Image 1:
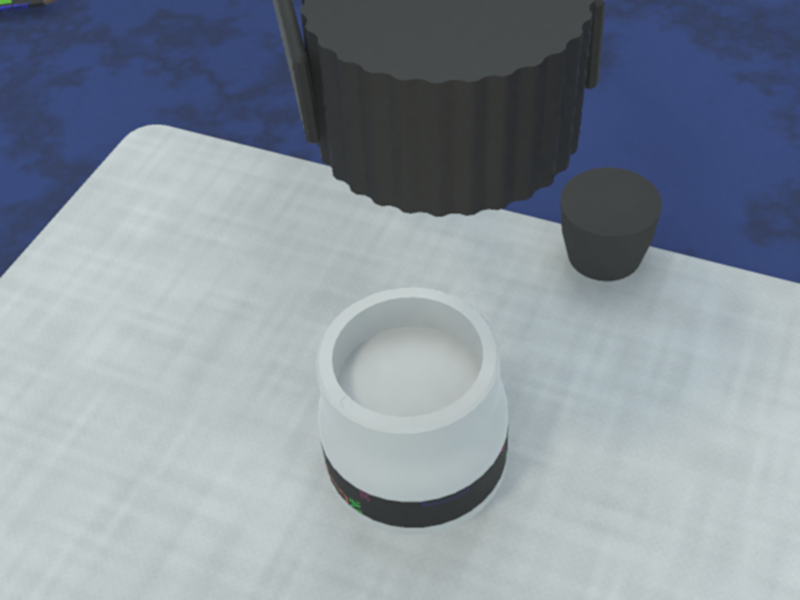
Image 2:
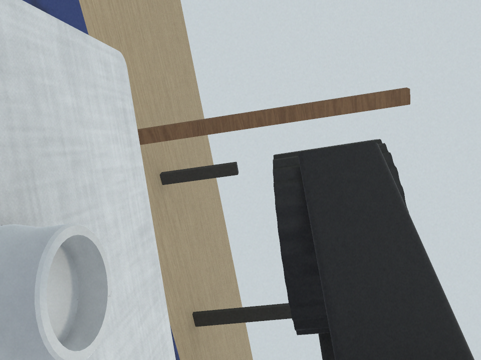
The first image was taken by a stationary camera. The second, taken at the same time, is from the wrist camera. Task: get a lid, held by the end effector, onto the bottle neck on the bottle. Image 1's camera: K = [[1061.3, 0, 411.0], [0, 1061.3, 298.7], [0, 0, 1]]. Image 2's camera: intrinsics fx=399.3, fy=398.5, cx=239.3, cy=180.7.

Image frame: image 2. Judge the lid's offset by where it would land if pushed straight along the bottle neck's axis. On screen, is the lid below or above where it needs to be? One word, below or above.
above
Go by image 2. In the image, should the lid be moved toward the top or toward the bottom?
Bottom
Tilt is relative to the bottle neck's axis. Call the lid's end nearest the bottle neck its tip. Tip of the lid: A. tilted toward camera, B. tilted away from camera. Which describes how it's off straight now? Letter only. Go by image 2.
B
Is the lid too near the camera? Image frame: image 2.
Yes
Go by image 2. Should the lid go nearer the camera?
No
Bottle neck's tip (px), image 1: [407, 354]
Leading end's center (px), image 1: [447, 127]
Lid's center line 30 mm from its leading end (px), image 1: [446, 3]
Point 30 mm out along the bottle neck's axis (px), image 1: [400, 279]
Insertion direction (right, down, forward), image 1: [0.05, 0.66, 0.75]
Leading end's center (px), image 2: [286, 241]
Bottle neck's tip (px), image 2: [81, 290]
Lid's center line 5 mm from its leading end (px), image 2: [302, 239]
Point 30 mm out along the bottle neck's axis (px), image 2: [160, 282]
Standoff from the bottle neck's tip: 76.0 mm
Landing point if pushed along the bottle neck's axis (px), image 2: [65, 266]
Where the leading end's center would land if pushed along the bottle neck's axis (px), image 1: [455, 348]
